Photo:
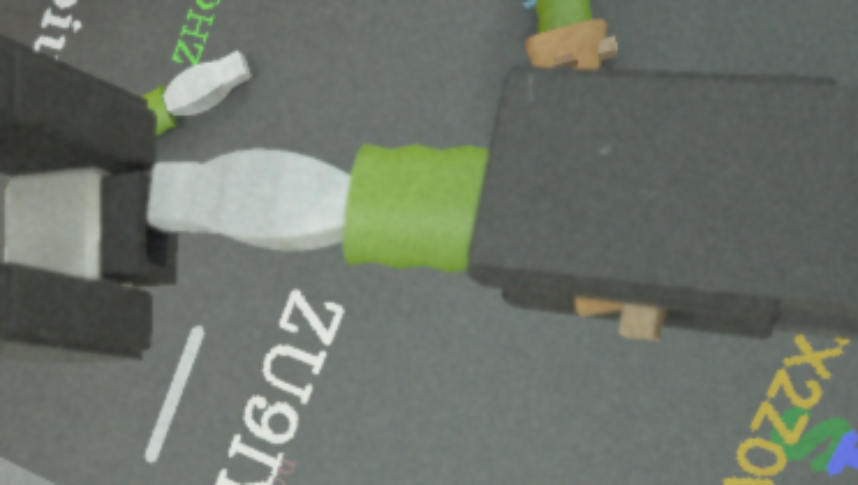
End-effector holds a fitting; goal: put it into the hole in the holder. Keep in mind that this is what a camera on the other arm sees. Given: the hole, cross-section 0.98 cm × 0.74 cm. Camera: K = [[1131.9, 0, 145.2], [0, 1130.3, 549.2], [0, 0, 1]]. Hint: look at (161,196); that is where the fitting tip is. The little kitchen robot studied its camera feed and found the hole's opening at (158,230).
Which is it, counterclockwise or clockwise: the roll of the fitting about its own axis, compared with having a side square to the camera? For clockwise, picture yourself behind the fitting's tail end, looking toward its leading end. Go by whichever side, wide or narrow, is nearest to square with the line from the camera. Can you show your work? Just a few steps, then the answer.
Across its leading end, its midline runs from (157,226) to (165,167)
Square to the camera, that would run from (159,226) to (162,166)
So it's rolled about 10° clockwise
So: clockwise

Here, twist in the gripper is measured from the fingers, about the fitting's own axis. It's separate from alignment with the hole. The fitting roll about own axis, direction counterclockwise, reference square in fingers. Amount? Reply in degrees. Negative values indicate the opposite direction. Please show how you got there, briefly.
Across its leading end, its midline runs from (157,226) to (165,167)
Square in the fingers, that would run from (157,226) to (165,167)
So it's rolled about 0°
So: 0

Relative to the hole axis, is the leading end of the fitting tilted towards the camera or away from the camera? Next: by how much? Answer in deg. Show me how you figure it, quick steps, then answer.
If it were straight, the fitting would be seen about 62° from end-on
It's seen about 59° from end-on
Its tail end leans 62 - 59 = 3° towards the camera, so its leading end points away from the camera
So: away, 3°

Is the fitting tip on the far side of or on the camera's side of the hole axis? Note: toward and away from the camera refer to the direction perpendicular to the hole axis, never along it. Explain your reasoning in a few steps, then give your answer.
Leading end at (161,196), hole at (158,230)
Gap along the axis ≈ 5.1 mm
Pushed straight in, it lands at (130,199)
Its miss has a component of 25.3 px towards the camera
Scale that way ≈ 3.31 px/mm
Offset = 25.3 / 3.31 = 7.6 mm
So: camera's side

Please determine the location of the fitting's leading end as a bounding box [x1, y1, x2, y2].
[147, 162, 175, 229]

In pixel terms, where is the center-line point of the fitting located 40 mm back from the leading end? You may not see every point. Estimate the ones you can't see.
(436,208)

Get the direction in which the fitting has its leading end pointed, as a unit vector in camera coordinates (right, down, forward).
[-0.85, -0.19, 0.48]

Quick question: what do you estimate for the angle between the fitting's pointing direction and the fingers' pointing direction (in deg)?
4°

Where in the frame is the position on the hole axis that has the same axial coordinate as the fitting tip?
(188,227)
